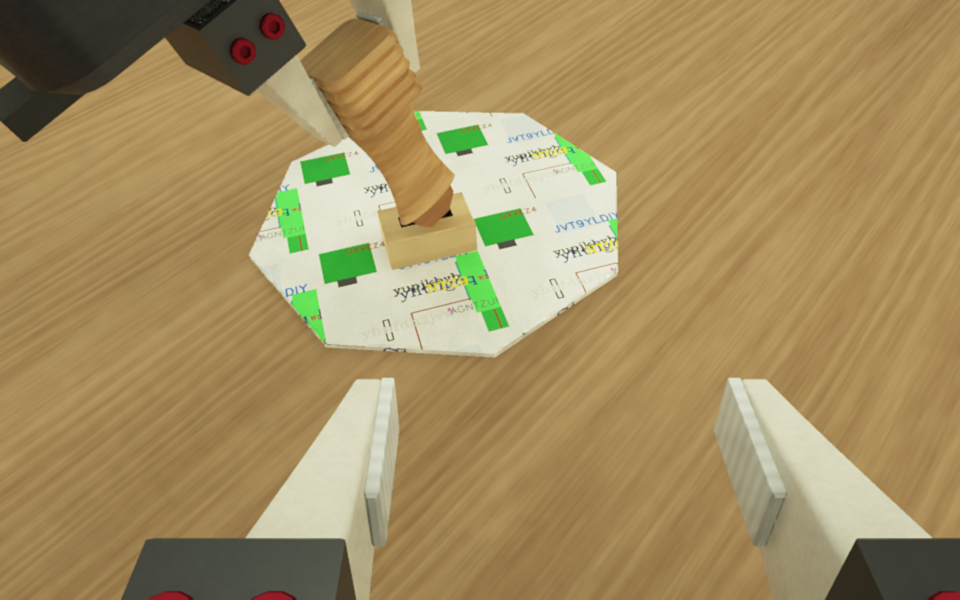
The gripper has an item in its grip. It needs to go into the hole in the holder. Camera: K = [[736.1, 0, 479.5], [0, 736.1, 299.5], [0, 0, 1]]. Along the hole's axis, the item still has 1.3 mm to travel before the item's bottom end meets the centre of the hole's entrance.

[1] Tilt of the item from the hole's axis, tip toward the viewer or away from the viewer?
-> away
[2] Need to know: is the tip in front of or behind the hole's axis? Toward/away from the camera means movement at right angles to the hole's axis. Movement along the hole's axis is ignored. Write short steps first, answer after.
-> Tip at (438, 217), hole at (425, 216)
Gap along the axis ≈ 1.3 mm
Pushed straight in, it lands at (439, 220)
Its miss has a component of 5.5 px toward the viewer
Scale that way ≈ 2.17 px/mm
Offset = 5.5 / 2.17 = 2.5 mm
Answer: in front
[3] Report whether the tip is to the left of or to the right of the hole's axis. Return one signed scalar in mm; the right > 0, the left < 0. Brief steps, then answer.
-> Tip at (438, 217), hole at (425, 216)
Gap along the axis ≈ 1.3 mm
Pushed straight in, it lands at (439, 220)
Its miss has a component of 13.1 px to the right
Scale that way ≈ 3.29 px/mm
Offset = 13.1 / 3.29 = 4.0 mm
Answer: 4.0
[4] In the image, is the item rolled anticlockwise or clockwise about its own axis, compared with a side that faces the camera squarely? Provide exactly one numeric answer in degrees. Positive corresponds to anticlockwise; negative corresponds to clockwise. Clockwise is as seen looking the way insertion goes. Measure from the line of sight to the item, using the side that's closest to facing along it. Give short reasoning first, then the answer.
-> Across its tip, its midline runs from (430, 225) to (447, 208)
Square to the camera, that would run from (427, 223) to (450, 210)
So it's rolled about 22° anticlockwise
Answer: 22
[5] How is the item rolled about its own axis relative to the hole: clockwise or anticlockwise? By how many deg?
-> anticlockwise, 28 degrees
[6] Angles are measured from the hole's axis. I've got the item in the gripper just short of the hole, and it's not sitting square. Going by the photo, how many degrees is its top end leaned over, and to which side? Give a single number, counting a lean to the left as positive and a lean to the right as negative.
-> 17°
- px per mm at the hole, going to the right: 3.3
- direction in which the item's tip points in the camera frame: [0.33, 0.57, 0.75]
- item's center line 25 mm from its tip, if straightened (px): (430, 148)
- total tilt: 17 degrees
